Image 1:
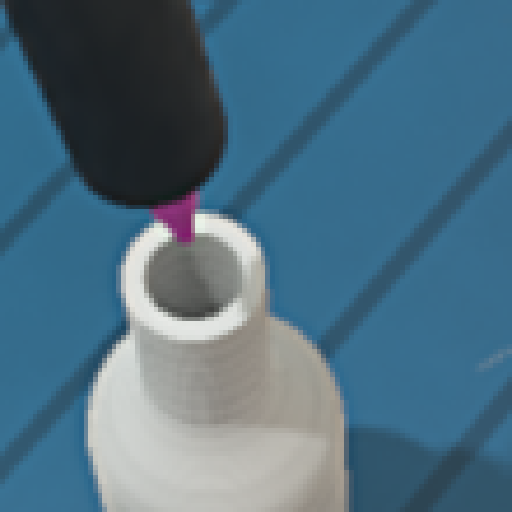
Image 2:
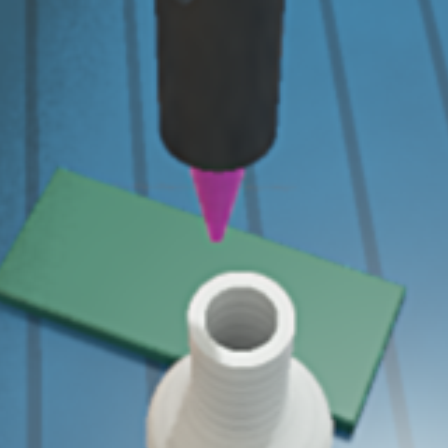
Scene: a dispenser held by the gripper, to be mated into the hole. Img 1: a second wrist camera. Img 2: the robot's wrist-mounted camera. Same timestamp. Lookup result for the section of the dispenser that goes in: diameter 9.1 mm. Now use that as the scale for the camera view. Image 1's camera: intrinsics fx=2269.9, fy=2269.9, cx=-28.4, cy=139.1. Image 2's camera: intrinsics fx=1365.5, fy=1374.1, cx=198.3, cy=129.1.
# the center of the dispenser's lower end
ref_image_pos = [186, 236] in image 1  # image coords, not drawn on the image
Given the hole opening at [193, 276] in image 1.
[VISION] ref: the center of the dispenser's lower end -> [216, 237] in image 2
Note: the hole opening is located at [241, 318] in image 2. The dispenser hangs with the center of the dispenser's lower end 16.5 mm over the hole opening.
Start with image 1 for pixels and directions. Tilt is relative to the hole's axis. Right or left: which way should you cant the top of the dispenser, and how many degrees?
Right, 6 degrees

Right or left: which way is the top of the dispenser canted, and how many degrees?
Left, 6 degrees

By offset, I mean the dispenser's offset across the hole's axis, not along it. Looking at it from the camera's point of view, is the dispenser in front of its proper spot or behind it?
front

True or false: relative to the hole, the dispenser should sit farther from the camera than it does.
True

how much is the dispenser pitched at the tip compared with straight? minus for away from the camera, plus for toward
-3°

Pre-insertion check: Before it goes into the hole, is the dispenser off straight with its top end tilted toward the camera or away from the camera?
Its top end is tilted 3° toward the camera.

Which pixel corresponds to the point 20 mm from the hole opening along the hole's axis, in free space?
[179, 178]

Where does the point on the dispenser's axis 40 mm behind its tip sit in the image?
[109, 32]

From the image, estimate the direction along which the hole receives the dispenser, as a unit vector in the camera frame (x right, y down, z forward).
[0.15, 0.53, 0.84]

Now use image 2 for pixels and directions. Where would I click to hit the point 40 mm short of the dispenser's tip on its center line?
[219, 11]

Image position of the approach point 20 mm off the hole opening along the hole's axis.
[243, 242]

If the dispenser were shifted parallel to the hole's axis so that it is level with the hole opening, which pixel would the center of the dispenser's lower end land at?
[216, 300]

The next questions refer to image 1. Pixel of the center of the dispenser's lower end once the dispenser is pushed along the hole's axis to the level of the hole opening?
[197, 314]

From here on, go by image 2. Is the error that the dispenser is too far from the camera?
Yes
